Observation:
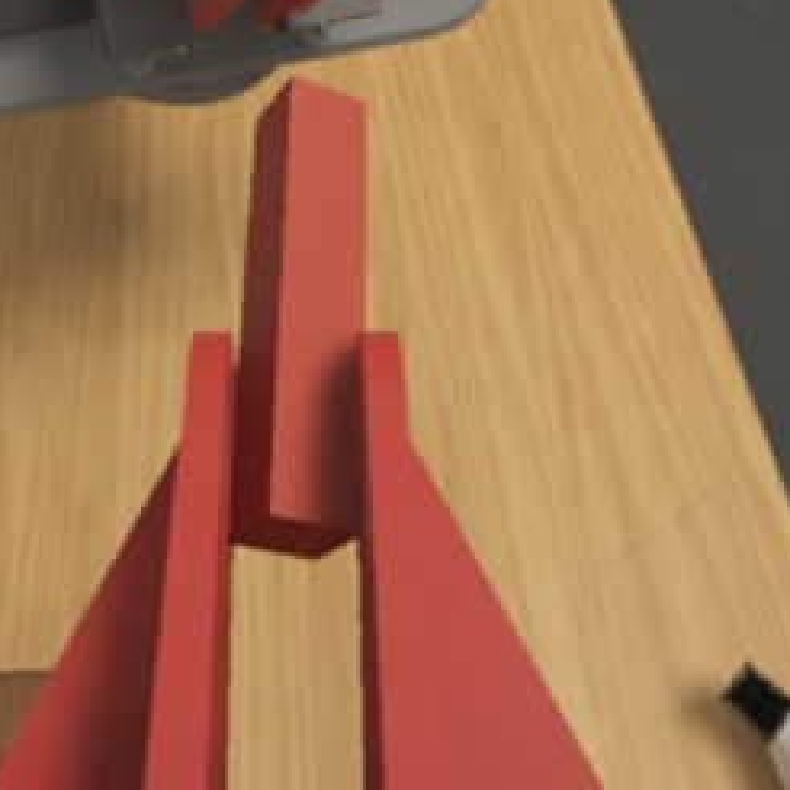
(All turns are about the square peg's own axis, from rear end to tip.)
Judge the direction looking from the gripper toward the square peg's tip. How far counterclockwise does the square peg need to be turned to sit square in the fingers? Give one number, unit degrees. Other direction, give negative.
27
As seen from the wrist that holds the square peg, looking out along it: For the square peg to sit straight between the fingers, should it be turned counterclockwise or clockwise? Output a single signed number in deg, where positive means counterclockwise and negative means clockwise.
27
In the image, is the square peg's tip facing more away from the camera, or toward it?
Away
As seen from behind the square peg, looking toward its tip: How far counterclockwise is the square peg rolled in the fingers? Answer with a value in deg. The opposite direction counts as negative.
-27
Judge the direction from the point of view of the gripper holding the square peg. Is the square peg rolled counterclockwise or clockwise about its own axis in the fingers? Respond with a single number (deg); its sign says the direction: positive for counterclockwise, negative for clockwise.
-27
